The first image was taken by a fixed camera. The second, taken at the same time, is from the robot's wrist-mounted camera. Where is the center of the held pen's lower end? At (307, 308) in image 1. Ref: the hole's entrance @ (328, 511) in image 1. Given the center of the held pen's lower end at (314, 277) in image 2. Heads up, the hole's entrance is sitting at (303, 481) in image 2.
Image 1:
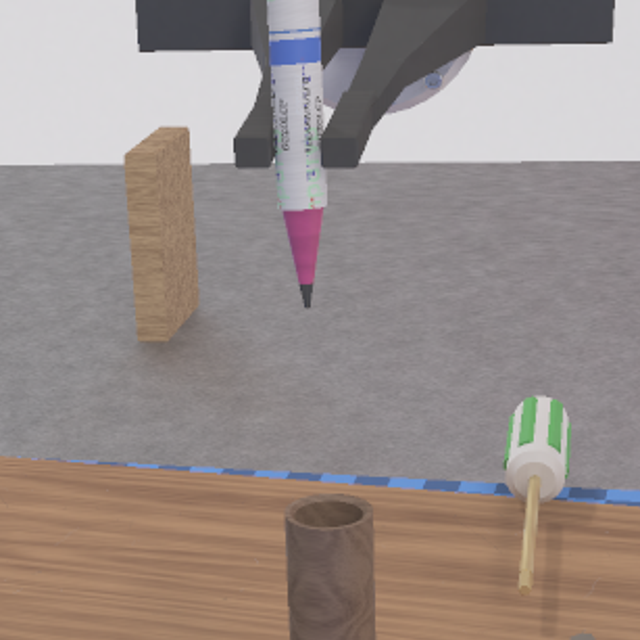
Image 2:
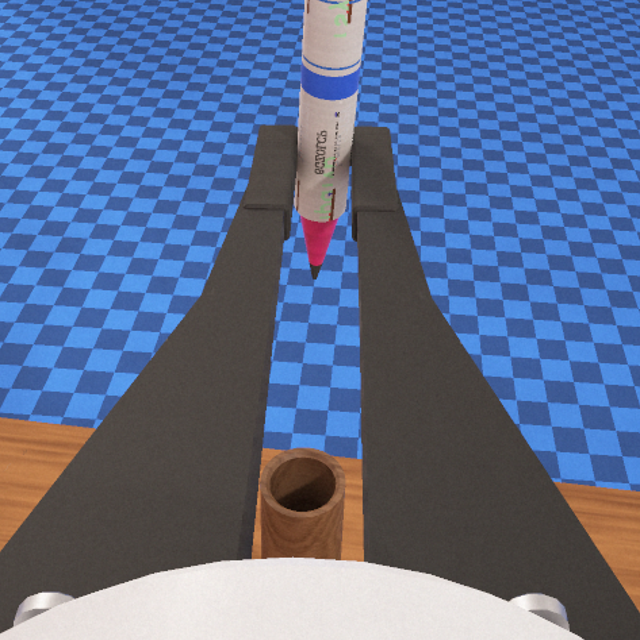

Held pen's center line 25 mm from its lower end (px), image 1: (301, 191)
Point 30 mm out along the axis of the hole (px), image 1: (324, 390)
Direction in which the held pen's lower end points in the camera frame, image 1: [0.08, 0.96, 0.27]
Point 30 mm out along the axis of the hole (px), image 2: (304, 392)
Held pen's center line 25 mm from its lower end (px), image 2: (321, 192)
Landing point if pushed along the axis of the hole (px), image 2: (310, 442)
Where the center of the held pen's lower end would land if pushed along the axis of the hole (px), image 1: (315, 532)
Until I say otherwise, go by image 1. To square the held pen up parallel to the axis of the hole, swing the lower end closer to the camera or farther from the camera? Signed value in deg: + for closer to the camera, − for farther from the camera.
-8
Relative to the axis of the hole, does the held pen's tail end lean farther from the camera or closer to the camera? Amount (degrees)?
8 degrees farther
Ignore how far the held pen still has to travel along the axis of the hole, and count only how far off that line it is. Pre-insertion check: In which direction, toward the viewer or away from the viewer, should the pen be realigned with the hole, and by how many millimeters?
Away from the viewer, 11 mm
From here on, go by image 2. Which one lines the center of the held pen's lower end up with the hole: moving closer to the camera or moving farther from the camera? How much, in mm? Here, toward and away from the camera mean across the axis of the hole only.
12 mm closer
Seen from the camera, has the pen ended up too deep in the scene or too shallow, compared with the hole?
Too deep
